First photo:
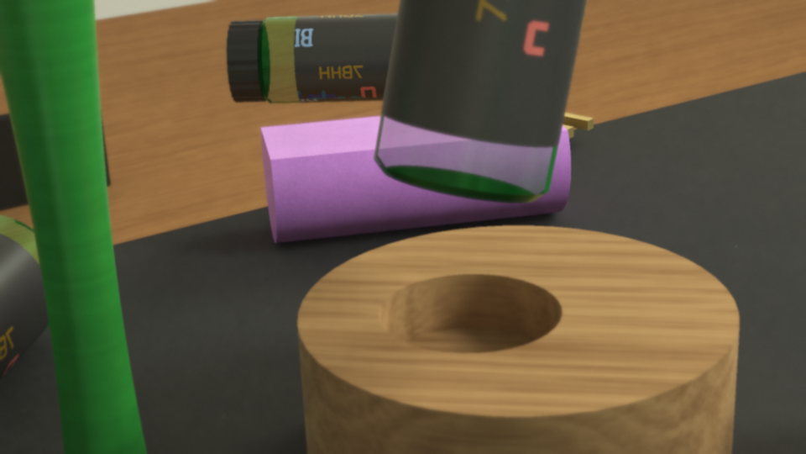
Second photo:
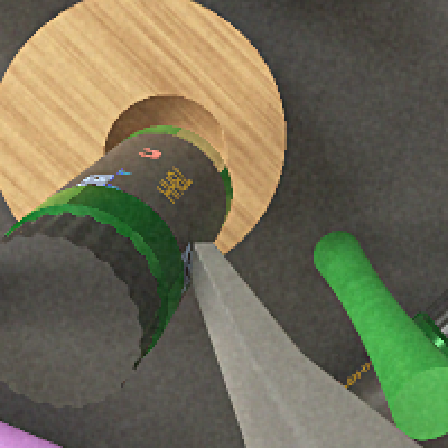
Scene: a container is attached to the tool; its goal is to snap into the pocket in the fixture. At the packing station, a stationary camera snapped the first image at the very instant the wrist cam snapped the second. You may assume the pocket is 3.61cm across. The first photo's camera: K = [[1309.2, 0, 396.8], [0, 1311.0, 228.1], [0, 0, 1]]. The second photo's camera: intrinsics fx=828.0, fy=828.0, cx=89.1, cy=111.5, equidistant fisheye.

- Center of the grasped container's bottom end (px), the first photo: (459,183)
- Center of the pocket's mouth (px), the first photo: (470,311)
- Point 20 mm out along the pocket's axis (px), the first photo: (467,216)
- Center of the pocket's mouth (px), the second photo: (166,156)
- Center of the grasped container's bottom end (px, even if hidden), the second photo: (169,188)
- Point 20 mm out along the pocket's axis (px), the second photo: (168,173)
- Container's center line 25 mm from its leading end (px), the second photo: (143,217)
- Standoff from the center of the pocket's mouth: 26.1 mm
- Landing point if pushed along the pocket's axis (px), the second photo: (165,163)
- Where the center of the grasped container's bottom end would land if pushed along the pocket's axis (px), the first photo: (462,307)
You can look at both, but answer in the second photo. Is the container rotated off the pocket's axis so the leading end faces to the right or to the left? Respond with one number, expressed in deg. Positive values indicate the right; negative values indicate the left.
+15.6
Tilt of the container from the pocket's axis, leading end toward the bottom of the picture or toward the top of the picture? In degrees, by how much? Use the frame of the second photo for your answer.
1.1 degrees up
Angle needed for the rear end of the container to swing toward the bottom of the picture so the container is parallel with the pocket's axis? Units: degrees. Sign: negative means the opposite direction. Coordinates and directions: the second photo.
-1.1
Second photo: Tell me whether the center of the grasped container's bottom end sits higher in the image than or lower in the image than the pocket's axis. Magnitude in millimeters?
2.3 mm lower
